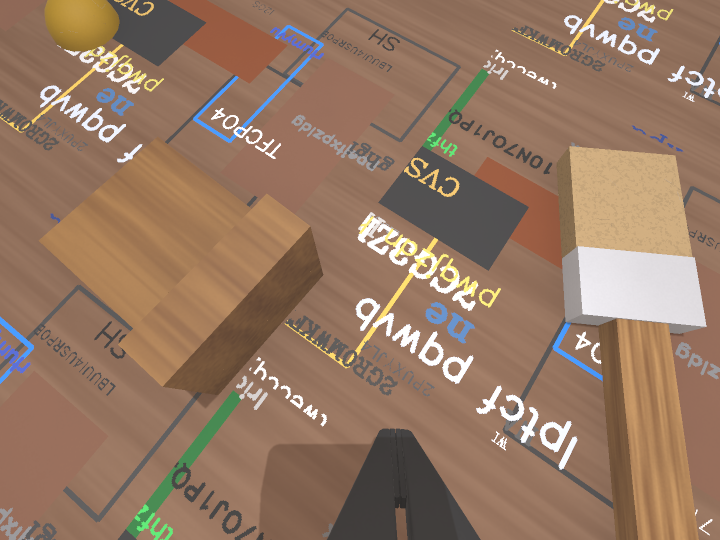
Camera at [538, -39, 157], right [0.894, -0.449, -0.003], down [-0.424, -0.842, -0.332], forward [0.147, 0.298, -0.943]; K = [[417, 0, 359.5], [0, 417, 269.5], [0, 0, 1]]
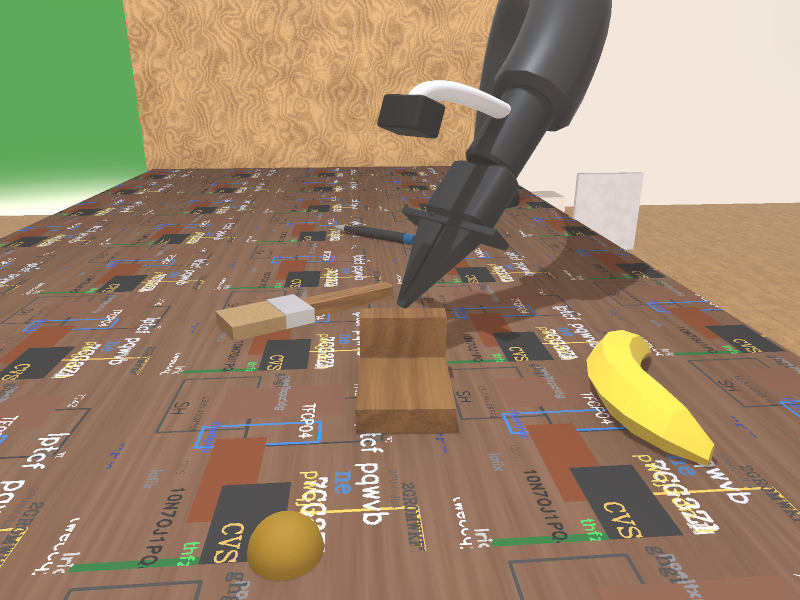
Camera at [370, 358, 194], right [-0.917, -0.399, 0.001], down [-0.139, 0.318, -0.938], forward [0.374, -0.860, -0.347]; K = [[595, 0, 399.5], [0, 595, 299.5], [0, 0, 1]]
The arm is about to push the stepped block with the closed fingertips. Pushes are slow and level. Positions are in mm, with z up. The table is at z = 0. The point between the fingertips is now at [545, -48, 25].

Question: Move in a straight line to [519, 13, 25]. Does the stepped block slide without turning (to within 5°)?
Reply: Yes
